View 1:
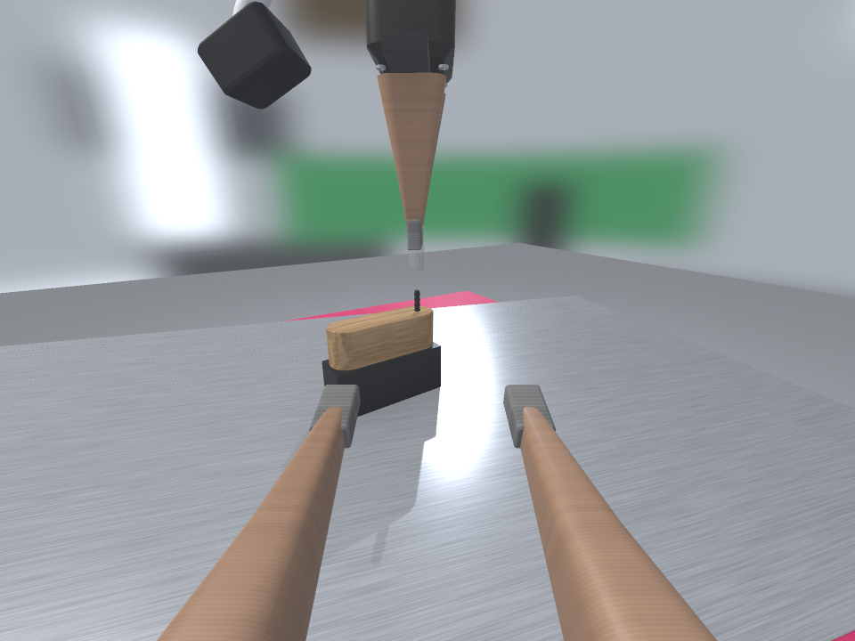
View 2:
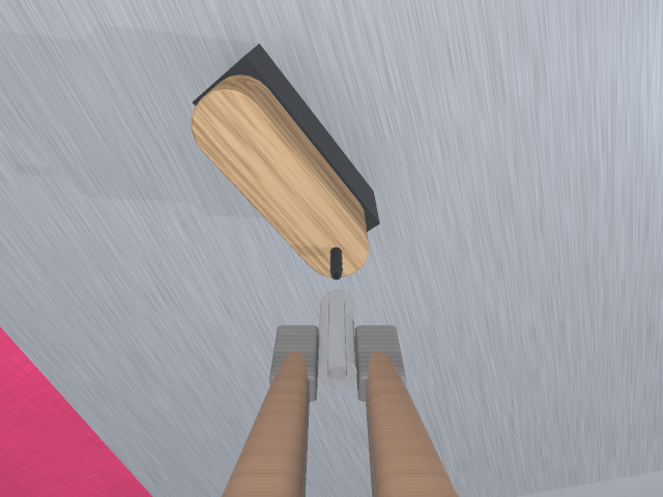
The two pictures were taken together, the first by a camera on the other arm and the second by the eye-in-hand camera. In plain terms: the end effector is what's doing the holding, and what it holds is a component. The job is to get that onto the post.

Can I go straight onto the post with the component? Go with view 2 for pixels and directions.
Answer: Yes. It's lined up and straight, so push it straight on.
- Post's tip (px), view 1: (417, 290)
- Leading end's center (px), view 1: (416, 269)
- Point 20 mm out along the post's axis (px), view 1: (416, 259)
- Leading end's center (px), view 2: (336, 303)
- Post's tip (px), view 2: (336, 275)
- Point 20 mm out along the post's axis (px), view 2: (336, 317)
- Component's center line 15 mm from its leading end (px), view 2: (336, 339)
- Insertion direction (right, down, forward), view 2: [0.00, -0.51, 0.86]
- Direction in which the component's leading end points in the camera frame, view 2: [0.00, -0.50, 0.87]
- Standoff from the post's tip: 13.6 mm
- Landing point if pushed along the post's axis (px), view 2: (336, 275)
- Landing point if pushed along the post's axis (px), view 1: (417, 290)
